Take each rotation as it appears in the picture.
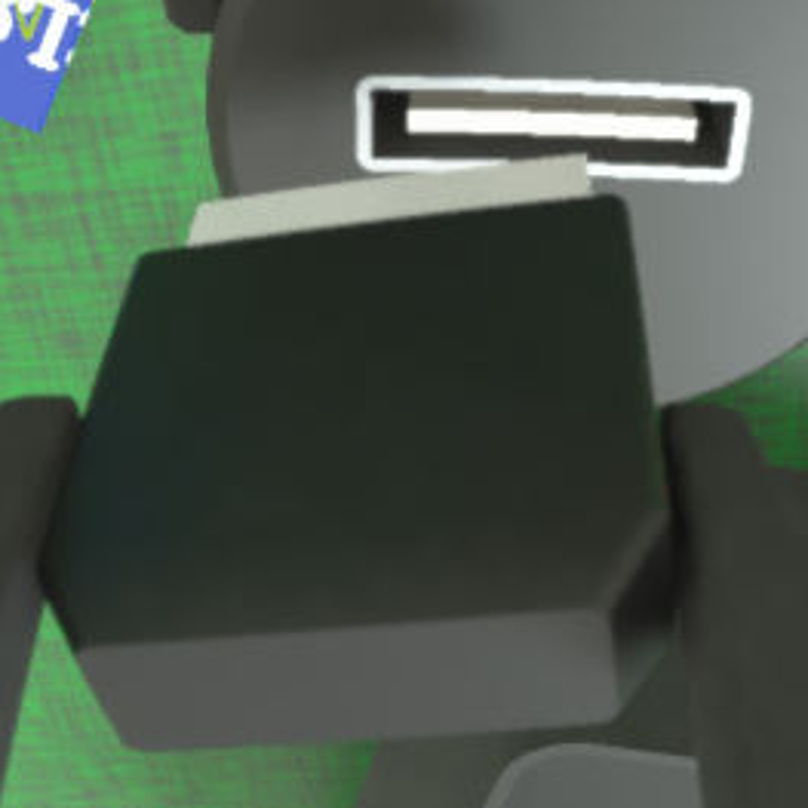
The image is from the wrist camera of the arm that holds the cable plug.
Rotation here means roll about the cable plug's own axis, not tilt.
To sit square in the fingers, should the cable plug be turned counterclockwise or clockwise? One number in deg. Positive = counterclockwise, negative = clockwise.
-10
